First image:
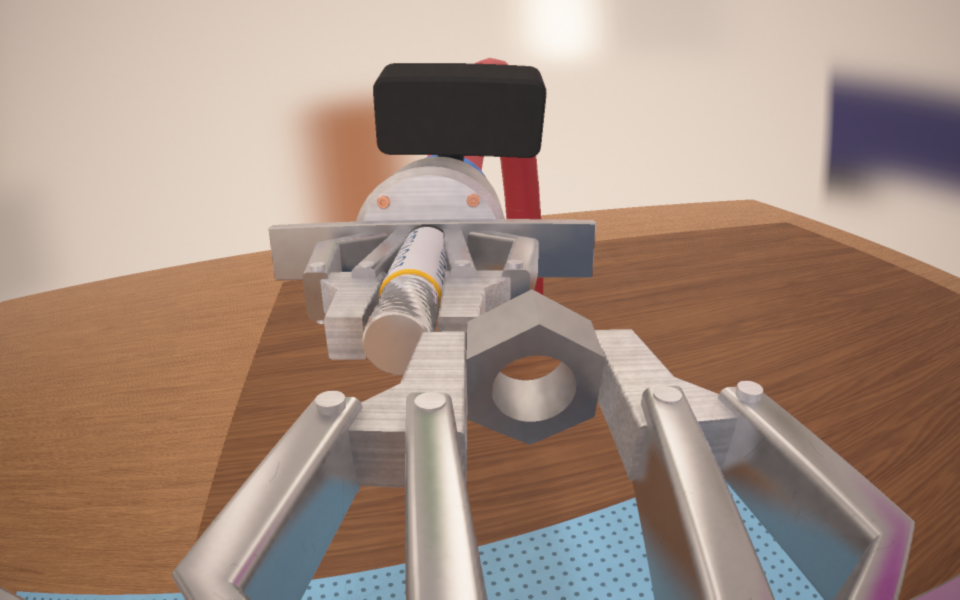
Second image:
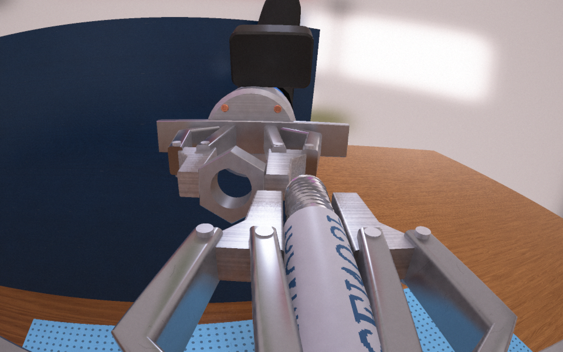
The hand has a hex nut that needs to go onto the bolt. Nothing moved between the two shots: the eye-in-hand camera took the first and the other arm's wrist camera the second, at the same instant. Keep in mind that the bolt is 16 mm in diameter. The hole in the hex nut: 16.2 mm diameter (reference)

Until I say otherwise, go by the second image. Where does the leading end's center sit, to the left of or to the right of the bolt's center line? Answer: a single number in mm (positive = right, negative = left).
-28.4

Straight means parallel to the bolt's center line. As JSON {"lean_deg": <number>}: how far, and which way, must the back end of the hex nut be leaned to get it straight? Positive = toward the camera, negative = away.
{"lean_deg": 7}

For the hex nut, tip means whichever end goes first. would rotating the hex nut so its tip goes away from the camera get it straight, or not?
yes
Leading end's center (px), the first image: (528, 350)
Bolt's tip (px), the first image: (396, 345)
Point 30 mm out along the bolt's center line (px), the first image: (372, 424)
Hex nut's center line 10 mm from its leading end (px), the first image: (532, 378)
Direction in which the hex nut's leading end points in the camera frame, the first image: [-0.01, -0.48, 0.88]
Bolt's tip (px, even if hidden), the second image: (305, 193)
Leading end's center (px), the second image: (230, 188)
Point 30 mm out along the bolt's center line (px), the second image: (300, 166)
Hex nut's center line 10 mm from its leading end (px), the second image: (234, 181)
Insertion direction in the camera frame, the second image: [0.01, 0.37, -0.93]
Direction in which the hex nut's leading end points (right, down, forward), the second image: [0.01, 0.25, -0.97]
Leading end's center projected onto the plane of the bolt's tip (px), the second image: (229, 191)
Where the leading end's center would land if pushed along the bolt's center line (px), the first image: (526, 345)
